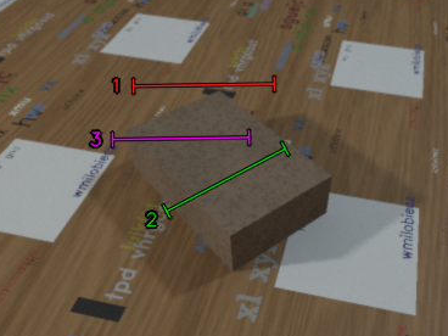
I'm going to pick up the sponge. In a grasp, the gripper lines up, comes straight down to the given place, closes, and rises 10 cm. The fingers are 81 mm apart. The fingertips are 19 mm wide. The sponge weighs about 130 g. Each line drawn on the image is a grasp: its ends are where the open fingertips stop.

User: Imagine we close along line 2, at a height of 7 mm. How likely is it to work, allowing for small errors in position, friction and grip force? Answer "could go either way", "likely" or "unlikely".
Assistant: likely
